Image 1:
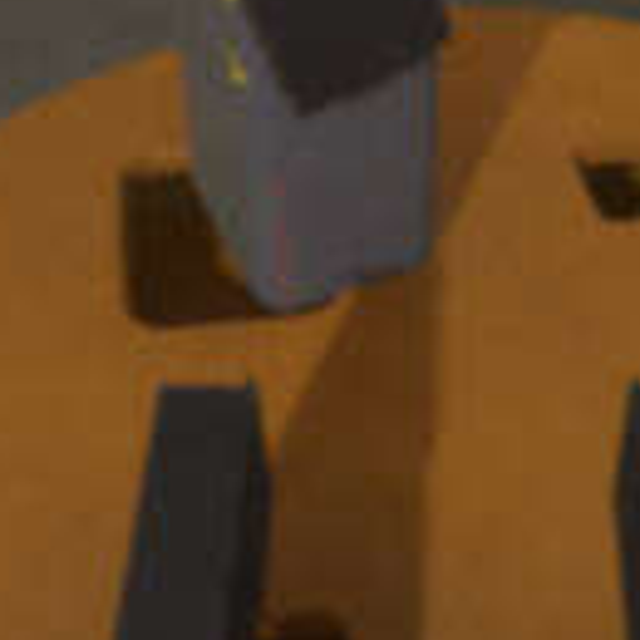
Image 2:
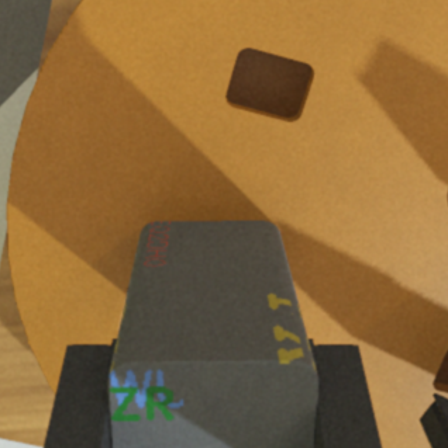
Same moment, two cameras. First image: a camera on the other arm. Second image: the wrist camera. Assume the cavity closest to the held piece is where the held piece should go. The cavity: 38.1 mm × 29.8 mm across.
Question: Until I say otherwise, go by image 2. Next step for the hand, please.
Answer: Roll the held piece 15 deg clockwise, as seen from its rear end. Move the held piece 2.6 mm left and 12.6 mm to the far side. Then push it straight in.
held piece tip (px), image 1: (308, 213)
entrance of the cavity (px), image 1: (224, 226)
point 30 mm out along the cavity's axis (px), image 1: (209, 62)
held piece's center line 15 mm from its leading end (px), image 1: (305, 135)
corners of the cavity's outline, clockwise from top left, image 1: (123, 157), (306, 139), (341, 305), (129, 327)
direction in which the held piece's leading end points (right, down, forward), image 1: [-0.03, 0.85, 0.53]
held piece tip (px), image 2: (210, 269)
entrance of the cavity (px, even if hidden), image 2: (200, 311)
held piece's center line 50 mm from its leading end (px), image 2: (212, 397)
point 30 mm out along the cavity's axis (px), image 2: (199, 384)
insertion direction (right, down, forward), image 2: [-0.01, -0.30, 0.95]
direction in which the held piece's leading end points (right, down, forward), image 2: [-0.01, -0.30, 0.95]
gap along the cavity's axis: 0.1 mm
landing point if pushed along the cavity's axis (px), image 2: (210, 268)
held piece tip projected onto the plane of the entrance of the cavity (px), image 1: (308, 214)
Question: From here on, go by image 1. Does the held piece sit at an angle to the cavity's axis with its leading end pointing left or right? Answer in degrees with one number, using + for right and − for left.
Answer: 0
